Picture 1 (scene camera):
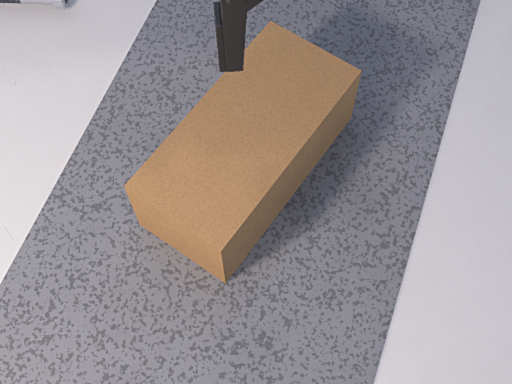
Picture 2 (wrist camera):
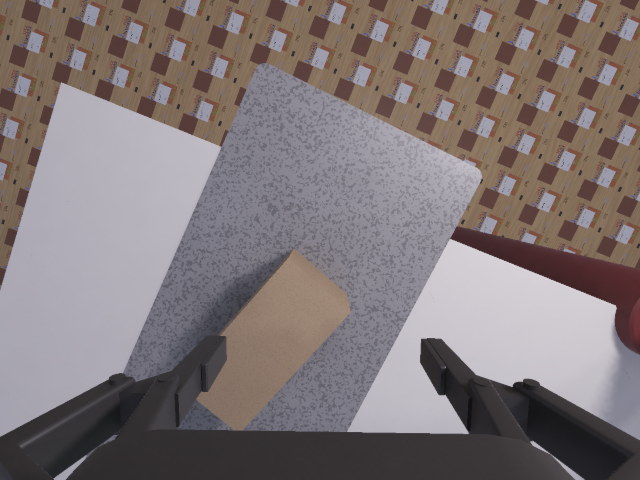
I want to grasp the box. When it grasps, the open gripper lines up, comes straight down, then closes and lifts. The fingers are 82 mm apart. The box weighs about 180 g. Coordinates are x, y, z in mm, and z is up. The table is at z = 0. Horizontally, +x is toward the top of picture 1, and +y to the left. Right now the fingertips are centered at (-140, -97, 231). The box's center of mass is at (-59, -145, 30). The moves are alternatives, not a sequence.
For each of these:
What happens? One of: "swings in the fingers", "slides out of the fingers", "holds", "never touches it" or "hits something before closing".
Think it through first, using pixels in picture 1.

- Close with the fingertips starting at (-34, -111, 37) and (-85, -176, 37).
Open fingertips: (200, 112) and (295, 176)
Their height above the table: 37 mm
Way in: clear.
The fingers overlap it by 23 mm from their tips.
Width at the pads: 74 mm
Once gripped, the pads press on it head-on.
Weight: about 180 g
Center of mass: (248, 148), 4 mm horizontally from the middle of where it's gripped
The pads can hold that.
Answer: holds

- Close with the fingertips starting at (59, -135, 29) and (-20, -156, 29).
Open fingertips: (235, 15) and (264, 102)
Their height above the table: 29 mm
Way in: a finger hits the box at (272, 77).
Answer: hits something before closing

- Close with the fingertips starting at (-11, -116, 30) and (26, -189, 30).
Open fingertips: (208, 91) and (308, 49)
Their height above the table: 30 mm
Way in: clear.
The fingers overlap it by 30 mm from their tips.
They meet a corner or a slope.
That's too steep for friction to hold.
Answer: slides out of the fingers

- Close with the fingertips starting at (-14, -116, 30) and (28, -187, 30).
Open fingertips: (209, 94) and (305, 46)
Their height above the table: 30 mm
Way in: clear.
The fingers overlap it by 30 mm from their tips.
They meet a corner or a slope.
That's too steep for friction to hold.
Answer: slides out of the fingers

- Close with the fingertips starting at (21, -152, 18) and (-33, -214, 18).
Open fingertips: (258, 64) and (344, 124)
Their height above the table: 18 mm
Way in: clear.
The fingers overlap it by 42 mm from their tips.
Width at the pads: 76 mm
Once gripped, the pads press on it about 5° from head-on.
Weight: about 180 g
Center of mass: (248, 148), 66 mm horizontally from the middle of where it's gripped
The pads can hold that.
Answer: holds
